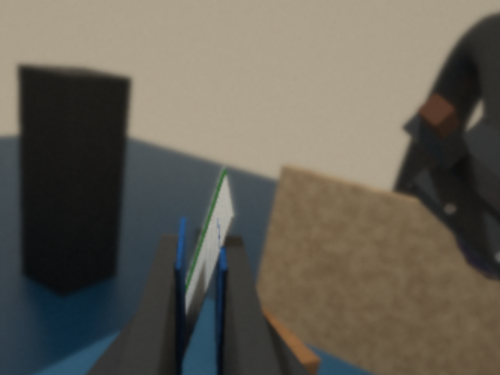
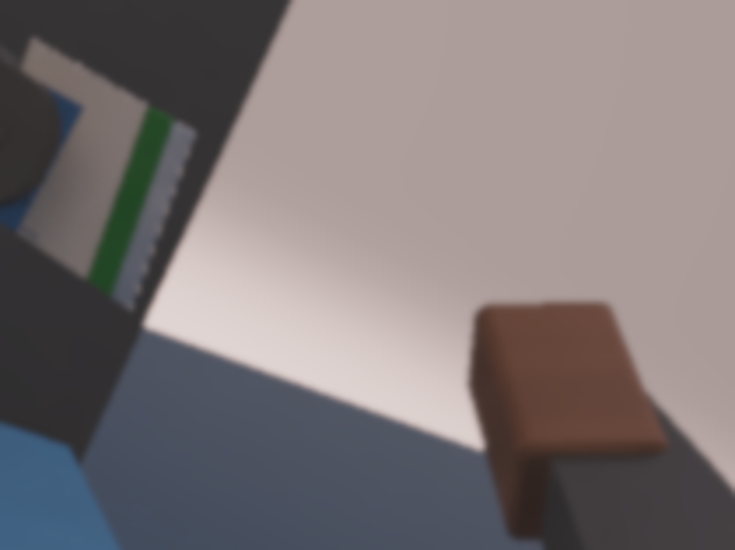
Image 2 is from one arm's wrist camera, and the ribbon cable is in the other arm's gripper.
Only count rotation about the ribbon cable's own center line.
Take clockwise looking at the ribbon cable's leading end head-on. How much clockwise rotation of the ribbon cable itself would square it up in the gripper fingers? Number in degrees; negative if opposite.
16
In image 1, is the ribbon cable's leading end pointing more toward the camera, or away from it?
away
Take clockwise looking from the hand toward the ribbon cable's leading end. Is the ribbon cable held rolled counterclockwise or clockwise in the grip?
clockwise
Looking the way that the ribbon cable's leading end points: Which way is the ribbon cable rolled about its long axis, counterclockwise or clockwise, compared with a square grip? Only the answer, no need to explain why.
clockwise
